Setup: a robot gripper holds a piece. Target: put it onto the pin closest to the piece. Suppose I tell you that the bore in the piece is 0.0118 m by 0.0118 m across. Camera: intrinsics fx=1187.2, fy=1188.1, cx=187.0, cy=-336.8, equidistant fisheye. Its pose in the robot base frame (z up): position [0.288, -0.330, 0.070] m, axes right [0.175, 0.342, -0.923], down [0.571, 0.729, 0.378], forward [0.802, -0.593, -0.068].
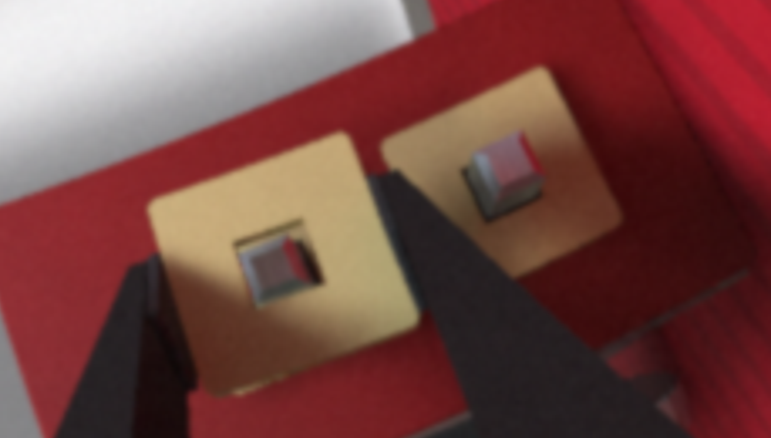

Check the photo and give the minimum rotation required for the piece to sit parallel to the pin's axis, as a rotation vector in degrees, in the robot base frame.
[0, -1, -7]
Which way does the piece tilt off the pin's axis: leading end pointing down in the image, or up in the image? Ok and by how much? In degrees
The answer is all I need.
6.0° down
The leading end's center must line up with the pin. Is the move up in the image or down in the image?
Up
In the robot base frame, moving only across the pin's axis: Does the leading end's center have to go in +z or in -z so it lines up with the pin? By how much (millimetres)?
2.1 mm +z
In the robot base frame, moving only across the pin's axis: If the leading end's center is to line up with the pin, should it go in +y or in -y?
-y
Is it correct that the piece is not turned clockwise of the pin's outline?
No
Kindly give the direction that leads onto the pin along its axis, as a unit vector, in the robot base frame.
[1.00, 0.00, 0.00]
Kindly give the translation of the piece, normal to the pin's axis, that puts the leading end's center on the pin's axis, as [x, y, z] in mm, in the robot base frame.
[0.0, -2.0, 2.1]
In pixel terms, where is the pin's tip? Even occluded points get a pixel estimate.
[271, 267]
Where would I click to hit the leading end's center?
[282, 268]
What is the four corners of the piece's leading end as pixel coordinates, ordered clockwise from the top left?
[152, 209], [348, 138], [423, 326], [211, 400]
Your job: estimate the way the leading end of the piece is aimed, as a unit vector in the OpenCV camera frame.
[0.23, 0.65, 0.73]
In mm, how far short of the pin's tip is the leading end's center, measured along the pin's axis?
Unclear when looking along the axis: probably 0 to 17 mm. A side view would settle it.
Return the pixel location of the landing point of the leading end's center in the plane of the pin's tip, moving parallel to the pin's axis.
[288, 273]
